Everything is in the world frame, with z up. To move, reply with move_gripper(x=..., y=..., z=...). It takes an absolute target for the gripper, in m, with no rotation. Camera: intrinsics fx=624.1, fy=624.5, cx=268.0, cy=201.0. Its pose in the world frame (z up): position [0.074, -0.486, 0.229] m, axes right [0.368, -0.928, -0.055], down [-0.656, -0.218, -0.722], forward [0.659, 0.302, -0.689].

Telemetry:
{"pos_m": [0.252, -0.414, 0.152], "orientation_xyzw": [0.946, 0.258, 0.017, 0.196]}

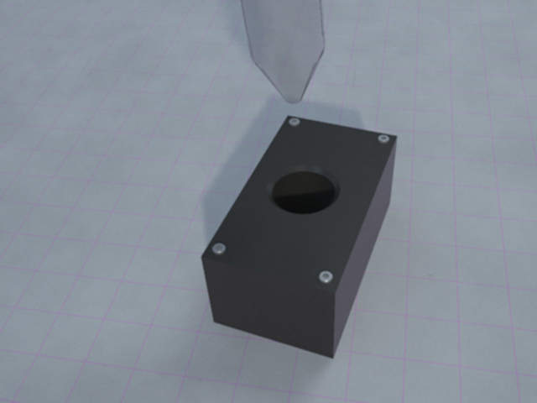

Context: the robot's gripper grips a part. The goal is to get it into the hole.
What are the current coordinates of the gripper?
[0.252, -0.414, 0.152]
